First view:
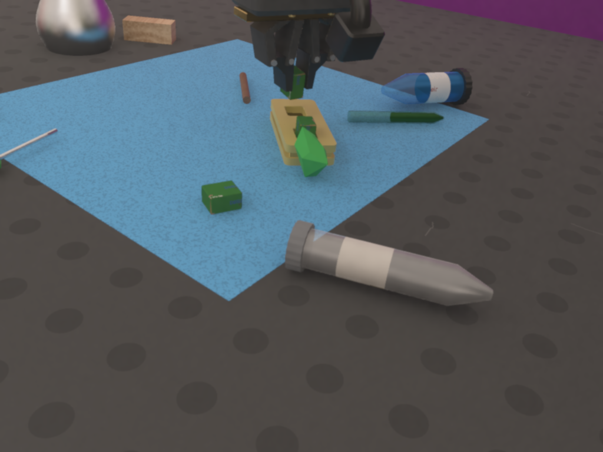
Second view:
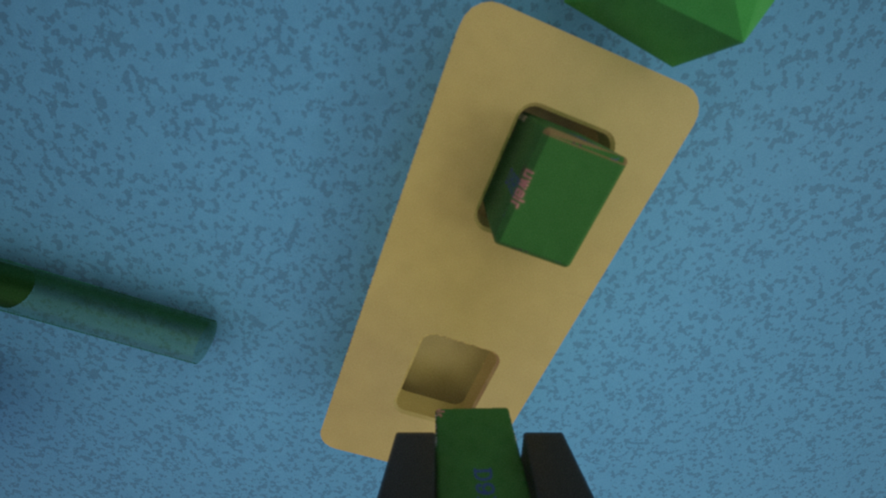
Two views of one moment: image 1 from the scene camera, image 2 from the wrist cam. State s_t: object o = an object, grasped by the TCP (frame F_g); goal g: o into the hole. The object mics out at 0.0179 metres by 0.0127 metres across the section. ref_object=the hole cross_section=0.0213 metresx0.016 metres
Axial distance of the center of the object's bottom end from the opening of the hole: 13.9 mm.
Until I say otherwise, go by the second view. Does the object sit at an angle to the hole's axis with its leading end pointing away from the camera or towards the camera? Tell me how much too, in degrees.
away, 4°
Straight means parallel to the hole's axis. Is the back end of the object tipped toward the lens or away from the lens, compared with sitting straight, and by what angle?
Toward the lens, 4°
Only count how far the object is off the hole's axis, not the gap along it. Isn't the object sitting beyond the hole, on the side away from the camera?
Yes
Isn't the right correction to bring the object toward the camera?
Yes
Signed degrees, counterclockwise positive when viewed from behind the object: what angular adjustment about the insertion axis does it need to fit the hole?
-20
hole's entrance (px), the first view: (295, 110)
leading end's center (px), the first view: (291, 94)
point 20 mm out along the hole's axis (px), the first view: (297, 87)
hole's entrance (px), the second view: (445, 383)
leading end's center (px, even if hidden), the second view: (470, 445)
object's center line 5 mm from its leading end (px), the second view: (473, 468)
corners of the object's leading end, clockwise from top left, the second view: (439, 409), (503, 408), (499, 478), (439, 479)
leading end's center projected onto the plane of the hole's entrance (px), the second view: (466, 389)
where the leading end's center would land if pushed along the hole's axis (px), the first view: (290, 110)
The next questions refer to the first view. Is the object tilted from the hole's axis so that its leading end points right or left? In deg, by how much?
left, 1°
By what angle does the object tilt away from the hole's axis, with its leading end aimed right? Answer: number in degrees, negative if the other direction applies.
-1
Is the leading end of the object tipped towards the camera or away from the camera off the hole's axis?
away
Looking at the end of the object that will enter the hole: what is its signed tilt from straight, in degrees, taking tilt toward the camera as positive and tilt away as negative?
-5°
